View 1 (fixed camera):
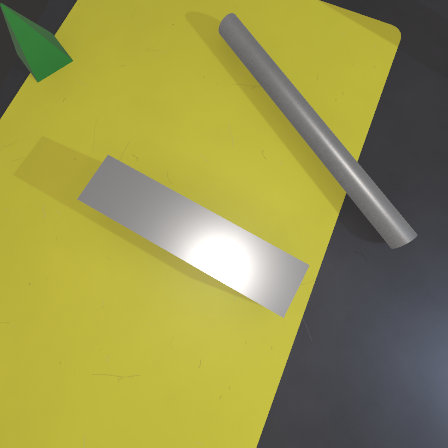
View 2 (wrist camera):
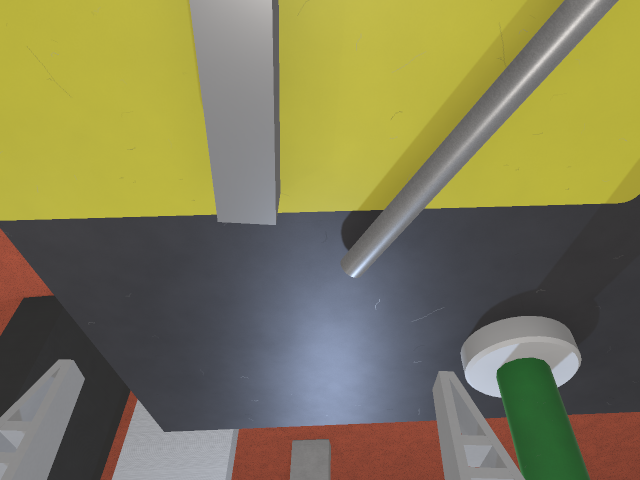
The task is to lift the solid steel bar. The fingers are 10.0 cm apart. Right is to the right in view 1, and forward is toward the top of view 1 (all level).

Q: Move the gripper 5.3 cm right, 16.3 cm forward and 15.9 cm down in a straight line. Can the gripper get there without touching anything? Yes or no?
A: No
